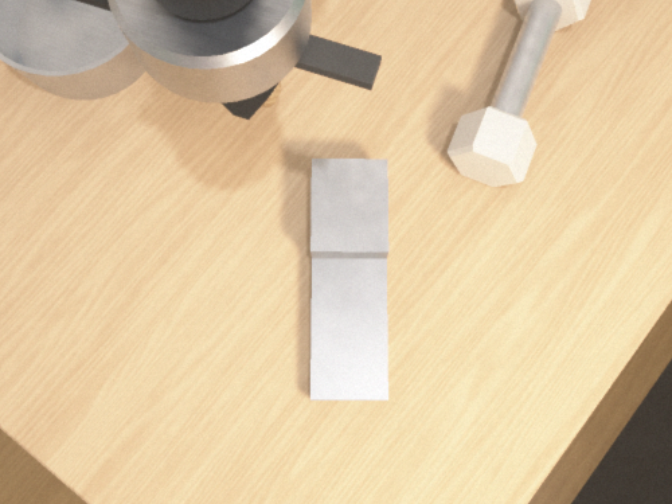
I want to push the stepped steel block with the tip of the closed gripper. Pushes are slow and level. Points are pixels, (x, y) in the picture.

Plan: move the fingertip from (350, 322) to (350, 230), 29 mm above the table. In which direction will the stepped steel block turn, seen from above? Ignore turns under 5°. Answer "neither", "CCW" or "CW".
neither
